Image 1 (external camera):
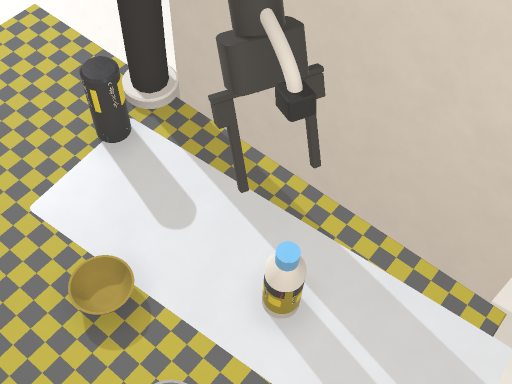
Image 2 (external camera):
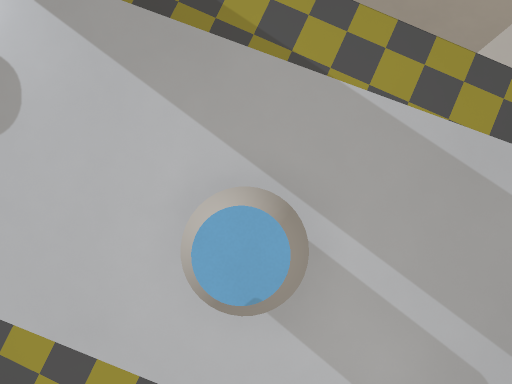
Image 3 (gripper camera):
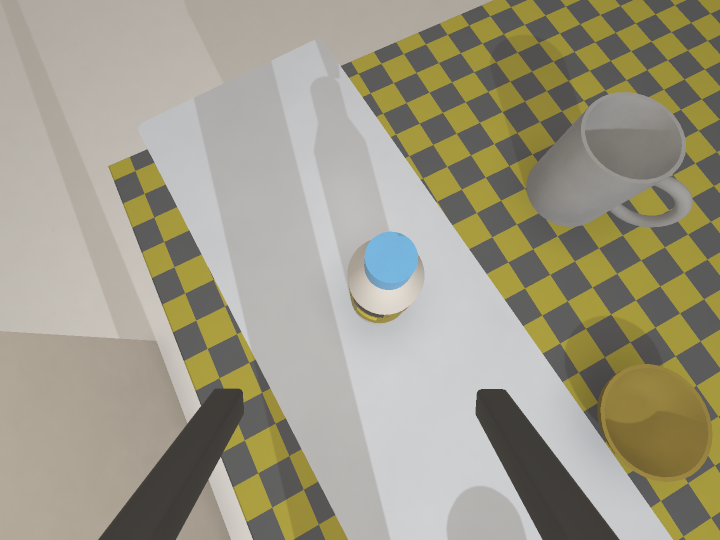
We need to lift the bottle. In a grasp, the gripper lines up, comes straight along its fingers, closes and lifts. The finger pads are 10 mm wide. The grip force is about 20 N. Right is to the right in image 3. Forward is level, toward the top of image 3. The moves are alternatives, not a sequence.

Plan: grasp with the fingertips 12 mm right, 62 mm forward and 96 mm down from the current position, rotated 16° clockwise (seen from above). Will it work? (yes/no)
yes

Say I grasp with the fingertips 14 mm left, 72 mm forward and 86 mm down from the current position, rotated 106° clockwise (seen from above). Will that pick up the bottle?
No

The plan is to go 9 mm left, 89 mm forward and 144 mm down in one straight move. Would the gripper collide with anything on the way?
Yes.

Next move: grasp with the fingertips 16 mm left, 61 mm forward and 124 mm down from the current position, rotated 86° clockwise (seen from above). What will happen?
The fingers miss it, and close on air.

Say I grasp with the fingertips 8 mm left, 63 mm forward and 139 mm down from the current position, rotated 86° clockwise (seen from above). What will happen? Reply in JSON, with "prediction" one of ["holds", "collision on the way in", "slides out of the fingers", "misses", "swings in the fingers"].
{"prediction": "slides out of the fingers"}

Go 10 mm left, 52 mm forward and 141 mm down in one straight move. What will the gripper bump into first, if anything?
The bottle

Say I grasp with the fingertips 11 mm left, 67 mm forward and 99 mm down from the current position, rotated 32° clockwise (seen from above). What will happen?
A finger hits the bottle on the way in.

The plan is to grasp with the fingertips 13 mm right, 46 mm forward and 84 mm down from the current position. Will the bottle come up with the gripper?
No.

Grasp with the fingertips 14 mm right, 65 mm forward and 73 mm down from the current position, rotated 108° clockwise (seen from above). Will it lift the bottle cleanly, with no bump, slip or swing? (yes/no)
yes

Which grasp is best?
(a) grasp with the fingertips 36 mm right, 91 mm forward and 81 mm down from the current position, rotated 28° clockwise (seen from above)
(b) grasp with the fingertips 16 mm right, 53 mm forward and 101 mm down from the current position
(b)

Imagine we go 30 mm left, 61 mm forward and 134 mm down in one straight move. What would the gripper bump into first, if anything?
The bottle
